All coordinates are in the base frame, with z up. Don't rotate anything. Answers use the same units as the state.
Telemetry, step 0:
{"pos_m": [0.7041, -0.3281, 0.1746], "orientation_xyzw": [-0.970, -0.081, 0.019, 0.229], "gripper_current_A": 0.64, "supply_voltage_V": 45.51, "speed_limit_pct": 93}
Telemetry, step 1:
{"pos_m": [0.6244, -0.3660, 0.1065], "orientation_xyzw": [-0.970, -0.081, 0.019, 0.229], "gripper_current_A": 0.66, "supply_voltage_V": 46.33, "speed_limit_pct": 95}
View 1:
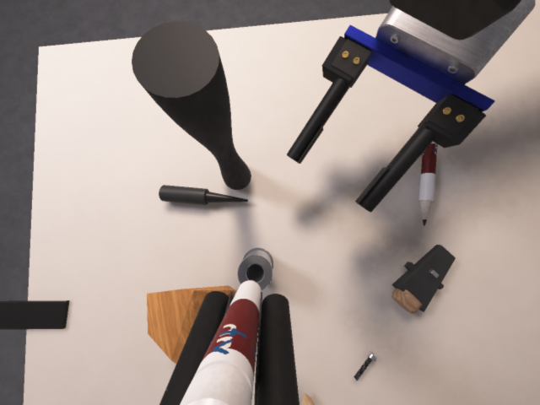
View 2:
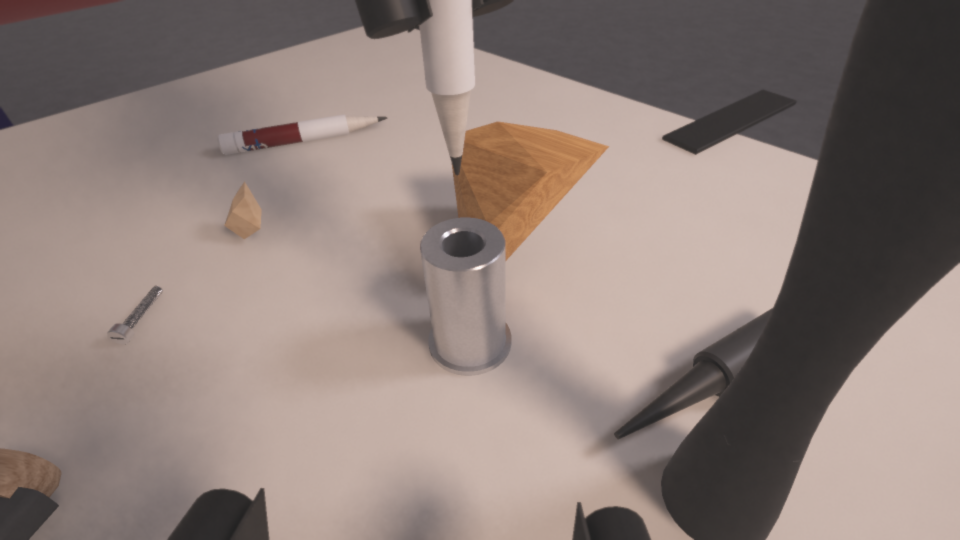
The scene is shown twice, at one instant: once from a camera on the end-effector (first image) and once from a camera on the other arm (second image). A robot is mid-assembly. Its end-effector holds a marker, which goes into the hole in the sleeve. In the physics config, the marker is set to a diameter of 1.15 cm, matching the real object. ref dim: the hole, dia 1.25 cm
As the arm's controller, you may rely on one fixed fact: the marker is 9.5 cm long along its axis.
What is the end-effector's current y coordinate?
-0.3660 m

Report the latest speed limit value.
95%
